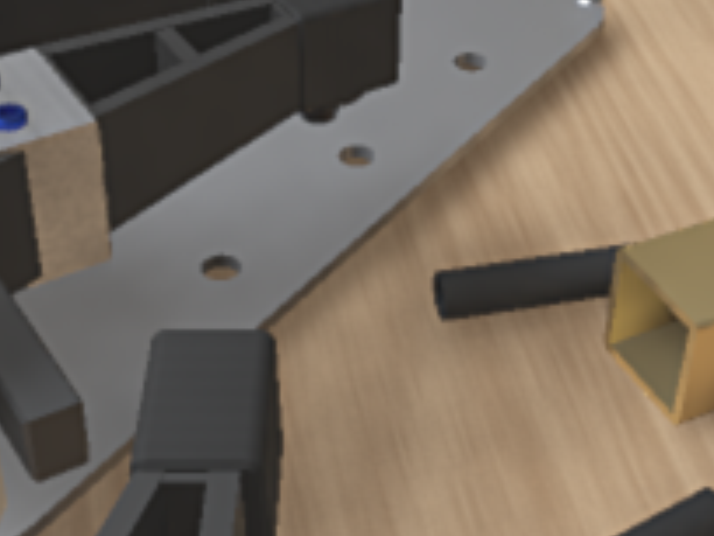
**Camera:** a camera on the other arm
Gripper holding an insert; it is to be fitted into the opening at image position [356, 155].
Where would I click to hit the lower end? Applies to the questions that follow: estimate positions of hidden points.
(317, 111)
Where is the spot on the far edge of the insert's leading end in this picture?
(318, 97)
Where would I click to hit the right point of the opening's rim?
(375, 155)
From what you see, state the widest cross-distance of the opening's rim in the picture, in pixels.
37
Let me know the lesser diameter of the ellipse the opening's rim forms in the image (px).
22
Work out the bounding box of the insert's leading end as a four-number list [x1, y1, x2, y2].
[296, 97, 338, 125]
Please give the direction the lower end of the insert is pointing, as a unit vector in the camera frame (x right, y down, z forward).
[-0.08, 0.67, 0.74]
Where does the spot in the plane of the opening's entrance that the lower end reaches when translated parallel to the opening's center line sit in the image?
(318, 256)
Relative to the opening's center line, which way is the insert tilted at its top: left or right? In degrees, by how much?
Unclear from this view: probably between 9 deg left and 19 deg right. A closer look or another angle would help.
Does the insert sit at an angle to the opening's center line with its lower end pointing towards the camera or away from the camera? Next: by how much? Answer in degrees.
Unclear from this view: somewhere between 5 deg towards and 23 deg away. A closer look or another angle would help.
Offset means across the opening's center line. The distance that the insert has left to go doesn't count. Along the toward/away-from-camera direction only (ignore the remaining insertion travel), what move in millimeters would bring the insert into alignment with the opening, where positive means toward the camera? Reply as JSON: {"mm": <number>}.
{"mm": -27}
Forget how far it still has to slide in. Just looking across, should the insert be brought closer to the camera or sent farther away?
farther away
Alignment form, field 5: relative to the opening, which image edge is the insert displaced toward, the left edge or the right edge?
Left edge
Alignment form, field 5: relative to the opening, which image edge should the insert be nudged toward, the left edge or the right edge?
Right edge
